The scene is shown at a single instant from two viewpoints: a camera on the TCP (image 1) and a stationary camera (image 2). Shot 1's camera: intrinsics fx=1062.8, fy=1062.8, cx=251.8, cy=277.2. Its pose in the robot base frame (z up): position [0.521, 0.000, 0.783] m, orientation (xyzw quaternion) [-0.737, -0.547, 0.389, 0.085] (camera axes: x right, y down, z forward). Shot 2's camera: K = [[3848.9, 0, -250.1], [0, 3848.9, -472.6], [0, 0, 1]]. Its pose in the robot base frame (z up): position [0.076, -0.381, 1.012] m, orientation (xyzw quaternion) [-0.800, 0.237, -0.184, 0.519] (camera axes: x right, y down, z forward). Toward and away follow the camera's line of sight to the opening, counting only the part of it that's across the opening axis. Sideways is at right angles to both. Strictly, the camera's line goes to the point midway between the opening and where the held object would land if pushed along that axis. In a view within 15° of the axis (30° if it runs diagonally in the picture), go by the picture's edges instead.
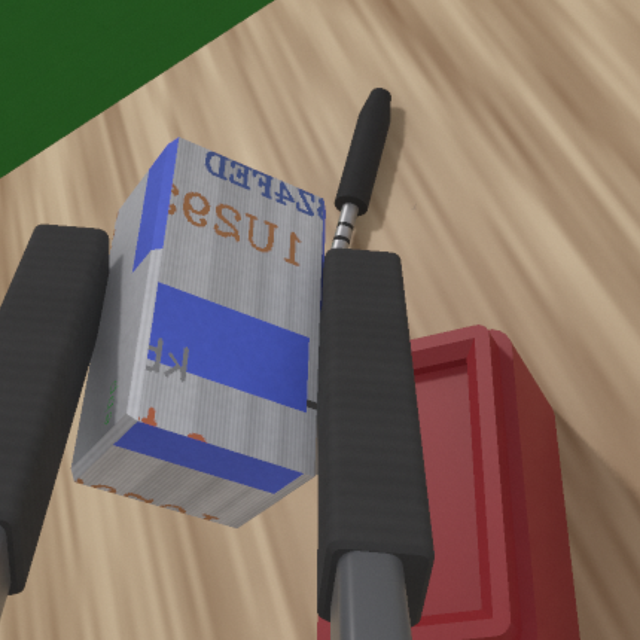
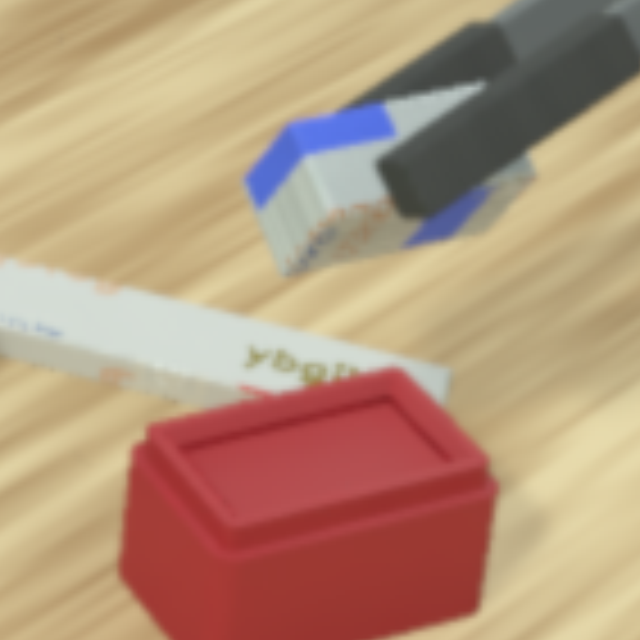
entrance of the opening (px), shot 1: [406, 478]
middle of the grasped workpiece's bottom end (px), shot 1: [289, 359]
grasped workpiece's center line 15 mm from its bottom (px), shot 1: [171, 317]
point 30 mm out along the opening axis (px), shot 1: [314, 377]
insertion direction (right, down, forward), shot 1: [0.48, 0.55, 0.68]
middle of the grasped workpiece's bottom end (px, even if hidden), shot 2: [361, 210]
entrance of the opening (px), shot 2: [317, 443]
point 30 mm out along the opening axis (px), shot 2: [338, 280]
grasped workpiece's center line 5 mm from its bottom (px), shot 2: [374, 195]
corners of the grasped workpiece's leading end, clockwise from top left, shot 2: [246, 188], [438, 148], [476, 231], [282, 273]
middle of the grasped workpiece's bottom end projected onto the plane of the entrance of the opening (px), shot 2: [332, 430]
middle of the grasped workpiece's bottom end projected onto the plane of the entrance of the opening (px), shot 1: [420, 502]
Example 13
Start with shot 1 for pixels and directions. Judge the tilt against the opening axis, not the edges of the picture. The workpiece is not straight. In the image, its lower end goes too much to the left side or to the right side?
right
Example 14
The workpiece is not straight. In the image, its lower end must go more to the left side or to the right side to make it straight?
left
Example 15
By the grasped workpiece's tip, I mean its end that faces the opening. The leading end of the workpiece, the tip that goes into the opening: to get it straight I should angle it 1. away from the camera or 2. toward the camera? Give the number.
1
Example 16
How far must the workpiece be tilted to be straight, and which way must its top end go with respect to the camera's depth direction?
20 degrees, top end toward the camera
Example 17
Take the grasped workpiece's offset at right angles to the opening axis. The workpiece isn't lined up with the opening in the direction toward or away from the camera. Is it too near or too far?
Too near
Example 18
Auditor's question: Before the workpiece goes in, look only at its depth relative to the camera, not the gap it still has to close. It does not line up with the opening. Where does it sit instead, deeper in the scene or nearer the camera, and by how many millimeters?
Nearer the camera, 4.4 mm
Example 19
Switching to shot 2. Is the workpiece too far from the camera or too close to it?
Too far from the camera, by 3.9 mm.
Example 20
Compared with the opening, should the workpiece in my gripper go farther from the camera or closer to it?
It should go closer to the camera.
